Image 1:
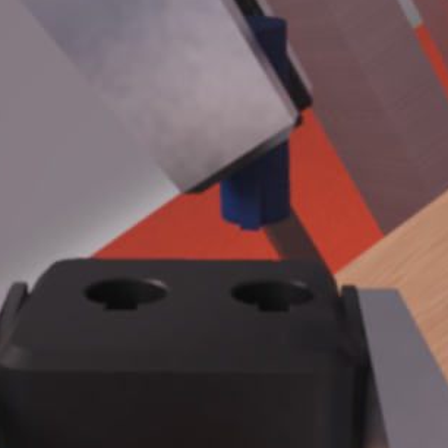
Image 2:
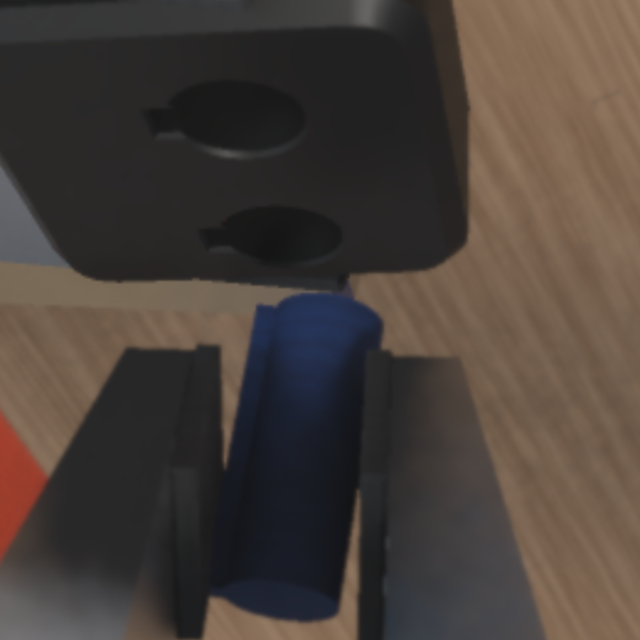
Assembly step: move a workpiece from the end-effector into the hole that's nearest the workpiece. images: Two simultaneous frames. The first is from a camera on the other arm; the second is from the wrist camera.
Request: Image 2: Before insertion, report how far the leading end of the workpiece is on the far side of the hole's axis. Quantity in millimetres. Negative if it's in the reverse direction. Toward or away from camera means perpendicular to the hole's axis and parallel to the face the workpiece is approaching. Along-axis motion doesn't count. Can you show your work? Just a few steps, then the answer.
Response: Image 2: tip at (329, 319), hole at (281, 238)
Image 1: tip at (255, 213), hole at (273, 292)
Let g be the gap along the axis, d the offset away from image 2's camera, and s the offset to the right in image 2
s ≈ 4.7 mm
In image 2 it looks 6.9 mm out along the axis: 0.88 g + 0.48 d - 0.01 s = 6.9
In image 1 it looks -2.6 mm across the axis (right is positive): 0.99 d + 0.16 s = -2.6
Solving: g = 9.7 mm, d = -3.4 mm
Final answer: -3.4
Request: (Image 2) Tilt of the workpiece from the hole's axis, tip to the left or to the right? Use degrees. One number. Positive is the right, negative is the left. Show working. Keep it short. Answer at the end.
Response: Tip at (329, 319)
20 mm back along its center line: (293, 530)
If it were straight, that would be at (319, 534)
The difference has a component of 26.8 px to the left
At about 12.0 px/mm, that's 26.8 / 12.0 = 2.2 mm
Its tail end leans asin(2.2 / 20) = 6° that way, so its tip points to the right
Final answer: 6
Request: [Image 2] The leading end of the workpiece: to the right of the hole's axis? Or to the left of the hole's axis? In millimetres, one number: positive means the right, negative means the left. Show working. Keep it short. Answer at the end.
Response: Tip at (329, 319), hole at (281, 238)
Gap along the axis ≈ 9.8 mm
Pushed straight in, it lands at (334, 222)
Its miss has a component of 51.5 px to the right
Scale that way ≈ 10.96 px/mm
Offset = 51.5 / 10.96 = 4.7 mm
Final answer: 4.7
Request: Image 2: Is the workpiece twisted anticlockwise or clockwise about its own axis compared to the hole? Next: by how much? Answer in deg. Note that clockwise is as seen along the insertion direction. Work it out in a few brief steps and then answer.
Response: Across its tip, its midline runs from (266, 311) to (393, 328)
Matched to the hole, that would run from (267, 315) to (392, 323)
So it's rolled about 8° clockwise
Final answer: clockwise, 8°
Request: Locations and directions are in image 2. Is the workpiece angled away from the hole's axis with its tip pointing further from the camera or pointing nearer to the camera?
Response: further
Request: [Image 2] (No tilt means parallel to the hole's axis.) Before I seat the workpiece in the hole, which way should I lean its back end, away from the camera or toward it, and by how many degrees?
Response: Away from the camera, by 2 degrees.
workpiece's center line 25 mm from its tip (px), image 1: (249, 33)
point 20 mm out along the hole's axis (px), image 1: (276, 148)
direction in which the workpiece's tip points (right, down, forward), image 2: [0.13, -0.88, 0.45]
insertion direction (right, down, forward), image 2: [0.02, -0.90, 0.43]
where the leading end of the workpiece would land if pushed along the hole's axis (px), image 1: (255, 280)
